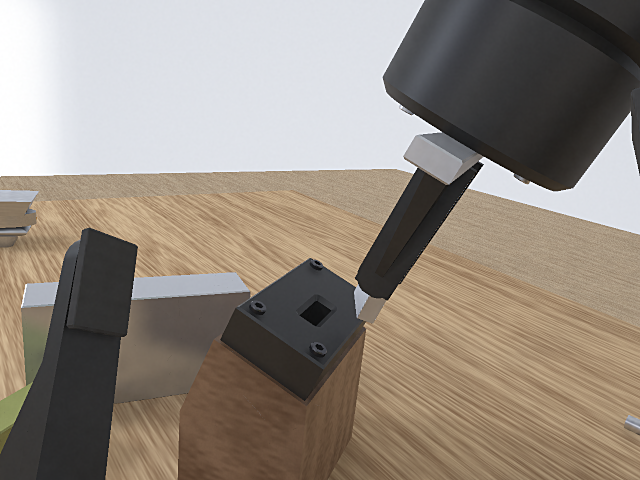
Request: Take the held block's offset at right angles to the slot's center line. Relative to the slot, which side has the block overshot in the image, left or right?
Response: Right

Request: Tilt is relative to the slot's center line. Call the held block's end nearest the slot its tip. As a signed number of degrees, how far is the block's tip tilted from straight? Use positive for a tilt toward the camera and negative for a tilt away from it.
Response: -2°

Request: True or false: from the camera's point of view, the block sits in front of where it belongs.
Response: True

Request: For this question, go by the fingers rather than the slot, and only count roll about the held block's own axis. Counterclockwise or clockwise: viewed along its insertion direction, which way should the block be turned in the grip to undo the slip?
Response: It should be turned clockwise in the grip.

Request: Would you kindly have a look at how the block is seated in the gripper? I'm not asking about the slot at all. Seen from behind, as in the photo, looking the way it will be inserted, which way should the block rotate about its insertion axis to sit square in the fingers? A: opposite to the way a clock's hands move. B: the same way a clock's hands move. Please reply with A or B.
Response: B

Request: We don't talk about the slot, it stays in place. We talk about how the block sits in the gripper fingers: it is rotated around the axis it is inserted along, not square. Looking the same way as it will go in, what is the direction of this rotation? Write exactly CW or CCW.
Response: CCW

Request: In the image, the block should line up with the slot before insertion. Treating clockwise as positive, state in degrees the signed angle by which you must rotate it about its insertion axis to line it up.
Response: +25°

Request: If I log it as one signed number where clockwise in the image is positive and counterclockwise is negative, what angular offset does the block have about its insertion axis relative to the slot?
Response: -25°
